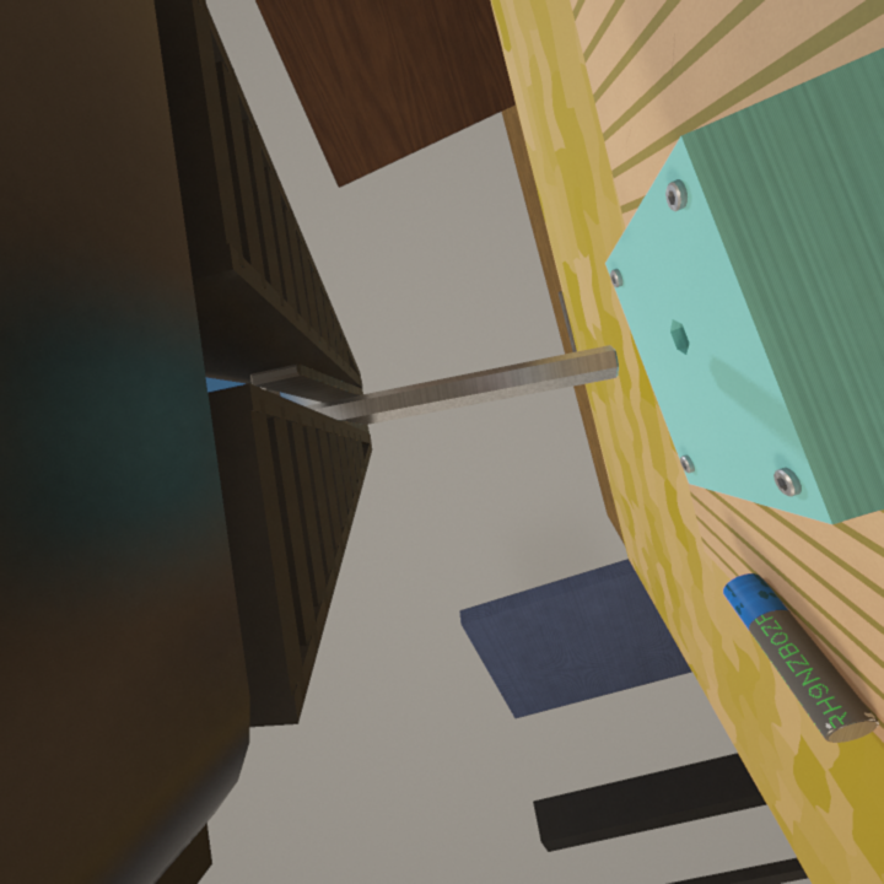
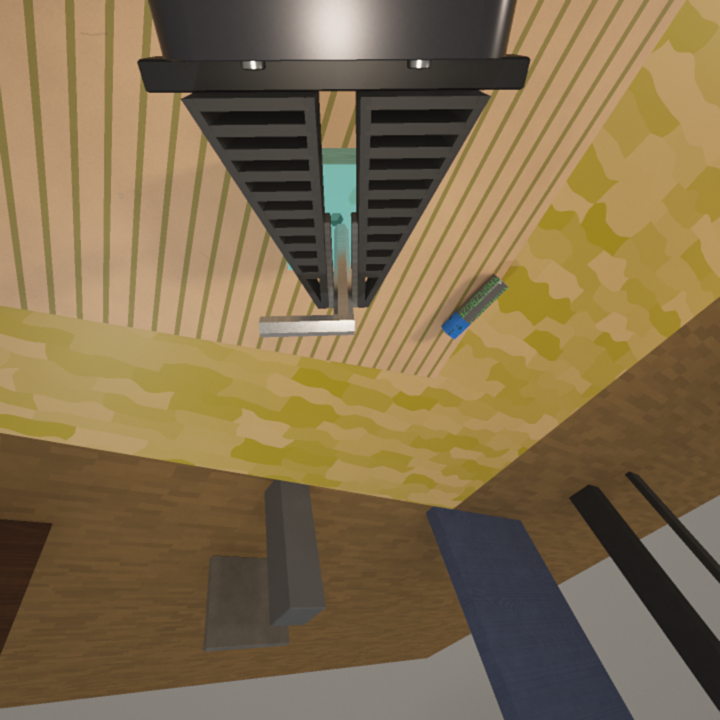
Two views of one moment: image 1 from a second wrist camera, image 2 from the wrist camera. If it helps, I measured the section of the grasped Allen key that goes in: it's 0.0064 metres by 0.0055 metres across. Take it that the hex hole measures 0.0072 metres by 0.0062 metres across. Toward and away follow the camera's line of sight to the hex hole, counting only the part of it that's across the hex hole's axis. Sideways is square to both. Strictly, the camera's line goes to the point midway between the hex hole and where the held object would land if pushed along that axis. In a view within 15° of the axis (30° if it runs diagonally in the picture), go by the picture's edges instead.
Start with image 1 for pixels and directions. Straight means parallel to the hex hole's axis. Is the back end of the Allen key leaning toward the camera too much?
No
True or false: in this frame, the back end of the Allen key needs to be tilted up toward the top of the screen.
False
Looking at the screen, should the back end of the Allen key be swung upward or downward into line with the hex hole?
downward
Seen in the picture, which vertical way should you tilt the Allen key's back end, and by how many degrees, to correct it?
Down, 10°
